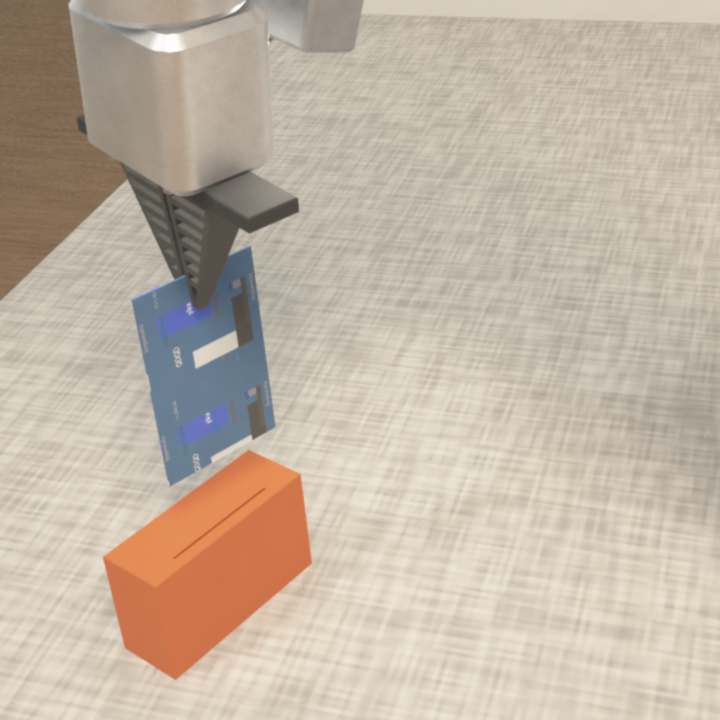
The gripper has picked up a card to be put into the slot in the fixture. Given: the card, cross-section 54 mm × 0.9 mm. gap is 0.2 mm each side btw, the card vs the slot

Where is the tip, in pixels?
(223, 456)
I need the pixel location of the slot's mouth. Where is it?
(220, 522)
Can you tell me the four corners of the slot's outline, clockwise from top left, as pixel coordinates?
(174, 556), (262, 488), (264, 489), (176, 558)
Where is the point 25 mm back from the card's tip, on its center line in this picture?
(215, 405)
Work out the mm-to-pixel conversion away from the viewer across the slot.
1.5
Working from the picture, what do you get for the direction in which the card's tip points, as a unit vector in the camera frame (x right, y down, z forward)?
[0.07, 0.84, 0.54]
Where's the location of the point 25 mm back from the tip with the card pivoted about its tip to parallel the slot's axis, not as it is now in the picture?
(215, 405)
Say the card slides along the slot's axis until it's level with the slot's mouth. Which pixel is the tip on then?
(232, 512)
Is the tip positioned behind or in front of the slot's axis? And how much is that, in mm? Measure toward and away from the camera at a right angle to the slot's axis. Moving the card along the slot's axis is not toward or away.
4.9 mm behind
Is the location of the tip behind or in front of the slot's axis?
behind
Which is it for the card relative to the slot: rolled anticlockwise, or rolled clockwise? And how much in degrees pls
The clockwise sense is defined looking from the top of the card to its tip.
9 degrees clockwise
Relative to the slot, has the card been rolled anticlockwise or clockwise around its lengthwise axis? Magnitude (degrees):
9 degrees clockwise
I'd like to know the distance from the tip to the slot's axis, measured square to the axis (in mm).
7.5
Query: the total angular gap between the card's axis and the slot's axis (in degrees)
0
